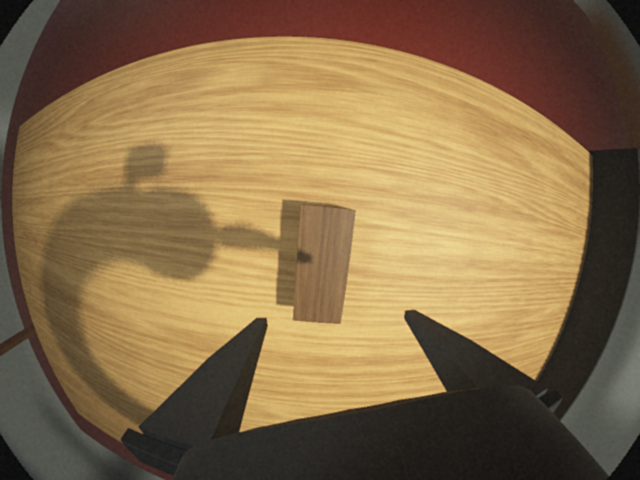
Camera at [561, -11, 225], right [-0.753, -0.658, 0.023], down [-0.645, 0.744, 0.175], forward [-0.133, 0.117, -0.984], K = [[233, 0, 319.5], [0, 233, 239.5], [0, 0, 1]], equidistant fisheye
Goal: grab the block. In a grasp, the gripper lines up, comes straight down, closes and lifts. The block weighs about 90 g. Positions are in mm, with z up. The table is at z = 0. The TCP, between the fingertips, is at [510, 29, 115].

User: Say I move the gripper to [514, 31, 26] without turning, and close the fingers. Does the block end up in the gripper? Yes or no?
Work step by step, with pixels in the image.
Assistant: Open fingertips: [281, 270] and [365, 267]
Their height above the table: 26 mm
Way in: clear.
The fingers overlap it by 4 mm from their tips.
Width at the pads: 46 mm
Once gripped, the pads press on it about 5° from head-on.
Weight: about 90 g
Center of mass: [321, 264], 1 mm horizontally from the middle of where it's gripped
The pads can hold that.
Answer: Yes
